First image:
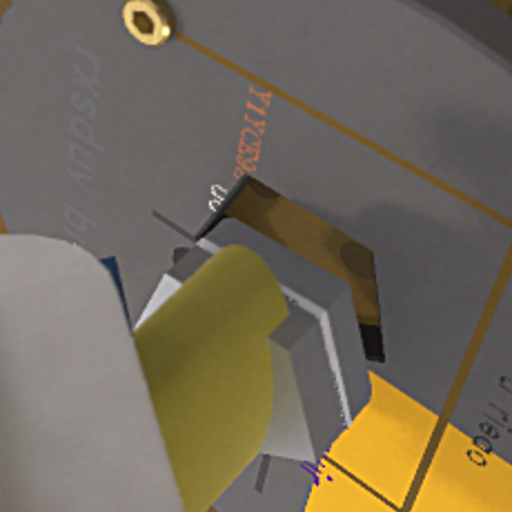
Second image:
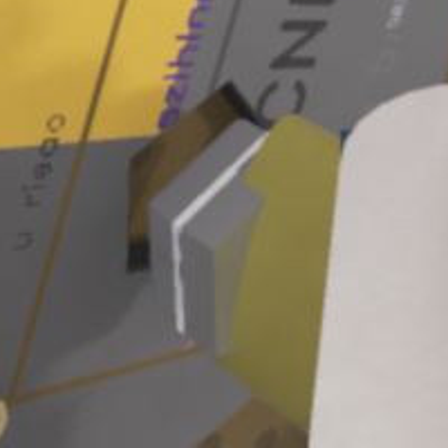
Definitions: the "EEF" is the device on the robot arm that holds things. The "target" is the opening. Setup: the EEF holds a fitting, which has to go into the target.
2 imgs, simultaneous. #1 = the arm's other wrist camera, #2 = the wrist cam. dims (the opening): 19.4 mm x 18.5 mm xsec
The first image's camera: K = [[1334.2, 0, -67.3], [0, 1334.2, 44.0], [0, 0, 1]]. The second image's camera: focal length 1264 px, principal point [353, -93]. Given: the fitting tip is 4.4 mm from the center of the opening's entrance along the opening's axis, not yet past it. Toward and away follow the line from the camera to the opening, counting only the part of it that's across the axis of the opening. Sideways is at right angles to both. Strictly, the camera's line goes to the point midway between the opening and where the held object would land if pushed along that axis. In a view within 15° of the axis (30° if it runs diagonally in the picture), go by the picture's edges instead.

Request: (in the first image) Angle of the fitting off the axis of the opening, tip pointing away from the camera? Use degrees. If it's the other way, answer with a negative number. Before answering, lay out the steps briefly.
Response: Tip at [282, 310]
10 mm back along its center line: [211, 382]
If it were straight, that would be at [212, 382]
The difference has a component of 0.6 px further from the camera
At about 6.28 px/mm, that's 0.6 / 6.28 = 0.1 mm
Its tail end leans asin(0.1 / 10) = 1° that way, so its tip points nearer to the camera
=> -1
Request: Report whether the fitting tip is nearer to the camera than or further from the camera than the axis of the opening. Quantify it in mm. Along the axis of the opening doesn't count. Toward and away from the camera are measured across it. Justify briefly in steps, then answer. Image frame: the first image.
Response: The first image: tip at [282, 310], opening at [291, 274]
The second image: tip at [214, 213], opening at [199, 182]
Let g be the gap along the axis, d the offset away from the first image's camera, and s the offset to the right in the first image
s ≈ 1.5 mm
In the first image it looks 2.7 mm out along the axis: 0.81 g + 0.59 d = 2.7
In the second image it looks 1.6 mm across the axis (down is positive): -0.99 d + 0.16 s = 1.6
Solving: g = 4.3 mm, d = -1.4 mm
=> nearer, 1.4 mm
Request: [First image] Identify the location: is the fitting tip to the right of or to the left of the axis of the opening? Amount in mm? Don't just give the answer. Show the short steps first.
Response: Tip at [282, 310], opening at [291, 274]
Gap along the axis ≈ 4.4 mm
Pushed straight in, it lands at [311, 280]
Its miss has a component of 18.5 px to the right
Scale that way ≈ 12.01 px/mm
Offset = 18.5 / 12.01 = 1.5 mm
=> right, 1.5 mm
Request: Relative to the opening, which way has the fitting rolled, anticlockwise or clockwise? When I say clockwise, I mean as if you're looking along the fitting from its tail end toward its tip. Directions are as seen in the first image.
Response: anticlockwise
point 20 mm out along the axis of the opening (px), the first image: [149, 418]
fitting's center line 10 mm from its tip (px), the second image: [291, 265]
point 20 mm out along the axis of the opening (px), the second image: [354, 284]
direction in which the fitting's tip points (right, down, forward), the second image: [-0.74, -0.30, 0.60]
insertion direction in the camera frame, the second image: [-0.74, -0.31, 0.60]
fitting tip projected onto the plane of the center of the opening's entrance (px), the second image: [183, 192]
